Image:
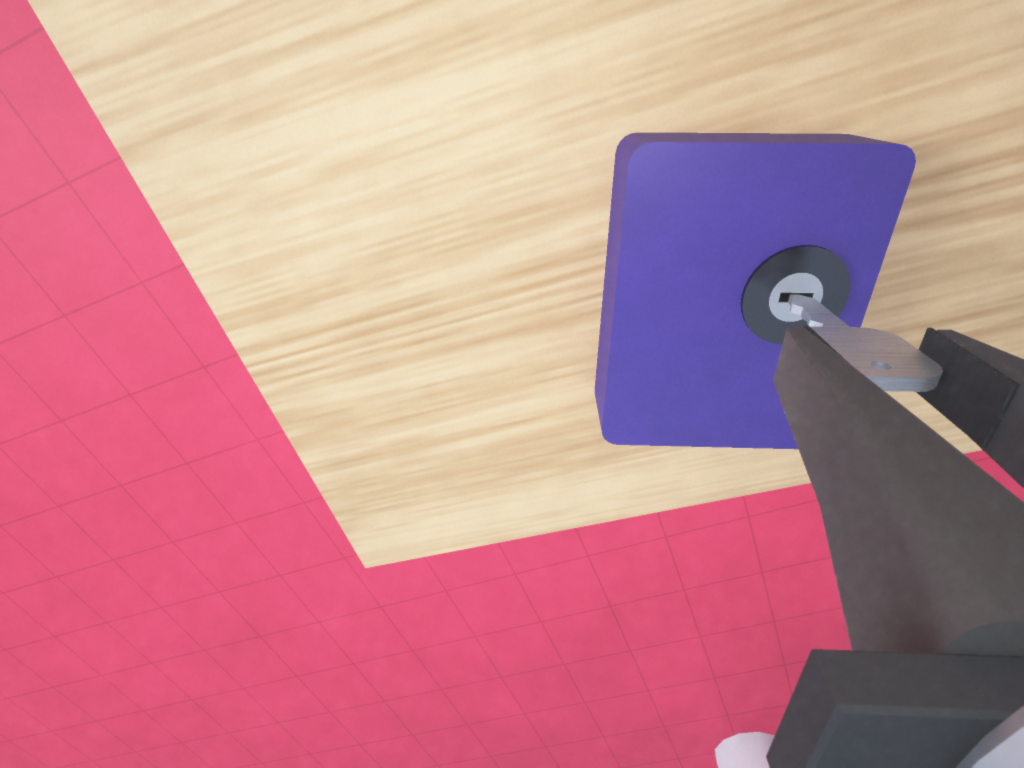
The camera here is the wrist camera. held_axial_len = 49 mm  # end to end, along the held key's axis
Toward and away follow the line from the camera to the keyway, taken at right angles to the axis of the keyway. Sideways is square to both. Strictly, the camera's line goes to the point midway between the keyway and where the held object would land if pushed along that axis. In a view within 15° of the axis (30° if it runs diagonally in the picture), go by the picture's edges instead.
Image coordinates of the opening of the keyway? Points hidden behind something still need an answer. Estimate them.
[795, 297]
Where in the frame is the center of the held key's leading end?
[793, 298]
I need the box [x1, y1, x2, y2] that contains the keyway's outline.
[778, 292, 813, 302]
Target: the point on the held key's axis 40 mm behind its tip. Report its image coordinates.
[867, 363]
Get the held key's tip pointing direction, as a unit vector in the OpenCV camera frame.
[0.04, -0.49, 0.87]
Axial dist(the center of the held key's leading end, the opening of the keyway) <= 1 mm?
yes
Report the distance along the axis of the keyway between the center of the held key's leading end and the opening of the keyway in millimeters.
0.1 mm
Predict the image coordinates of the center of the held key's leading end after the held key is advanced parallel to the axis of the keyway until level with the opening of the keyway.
[793, 298]
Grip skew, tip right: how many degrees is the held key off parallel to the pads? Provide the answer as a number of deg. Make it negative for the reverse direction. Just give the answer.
0
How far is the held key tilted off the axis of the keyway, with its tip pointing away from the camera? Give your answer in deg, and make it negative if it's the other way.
0
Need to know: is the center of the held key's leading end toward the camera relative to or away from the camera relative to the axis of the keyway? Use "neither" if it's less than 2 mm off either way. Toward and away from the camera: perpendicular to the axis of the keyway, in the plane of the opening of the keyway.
neither
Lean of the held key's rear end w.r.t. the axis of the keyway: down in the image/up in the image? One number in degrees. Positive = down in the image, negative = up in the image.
0
